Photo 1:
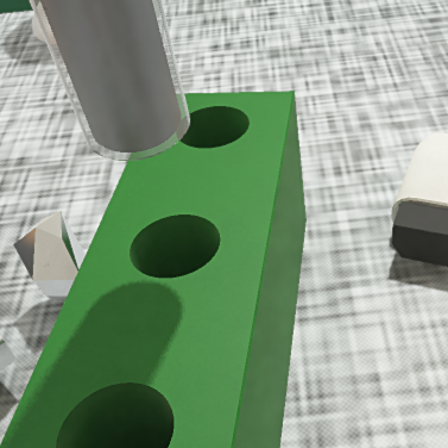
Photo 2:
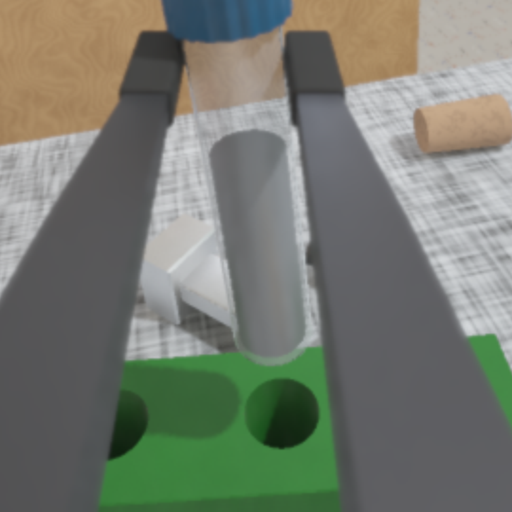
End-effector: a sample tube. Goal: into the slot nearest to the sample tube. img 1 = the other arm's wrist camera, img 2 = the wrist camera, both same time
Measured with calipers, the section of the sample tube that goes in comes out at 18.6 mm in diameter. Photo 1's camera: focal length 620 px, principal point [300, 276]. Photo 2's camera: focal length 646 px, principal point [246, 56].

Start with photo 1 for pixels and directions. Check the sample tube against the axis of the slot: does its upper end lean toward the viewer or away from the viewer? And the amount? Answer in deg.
Toward, 1 deg

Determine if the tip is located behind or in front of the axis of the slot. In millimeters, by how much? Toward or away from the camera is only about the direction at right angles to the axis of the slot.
In front, 0.1 mm

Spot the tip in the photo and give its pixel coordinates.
[139, 131]

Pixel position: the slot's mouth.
[175, 244]

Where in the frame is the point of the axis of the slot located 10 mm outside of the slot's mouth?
[163, 208]

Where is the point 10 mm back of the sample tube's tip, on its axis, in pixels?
[123, 81]

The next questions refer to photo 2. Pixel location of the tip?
[273, 334]

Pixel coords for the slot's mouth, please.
[281, 411]

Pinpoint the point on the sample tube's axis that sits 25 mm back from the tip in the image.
[262, 254]

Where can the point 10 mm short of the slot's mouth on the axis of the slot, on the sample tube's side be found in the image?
[279, 385]

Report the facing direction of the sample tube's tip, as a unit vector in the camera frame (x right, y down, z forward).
[0.12, 0.89, 0.44]

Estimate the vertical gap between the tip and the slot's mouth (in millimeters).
28.3 mm

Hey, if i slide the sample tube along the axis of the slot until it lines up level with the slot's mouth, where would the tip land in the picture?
[281, 411]

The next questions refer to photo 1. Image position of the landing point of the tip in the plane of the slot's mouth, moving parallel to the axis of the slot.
[174, 245]

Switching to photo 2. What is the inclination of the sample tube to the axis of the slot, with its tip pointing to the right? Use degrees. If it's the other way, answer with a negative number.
+1
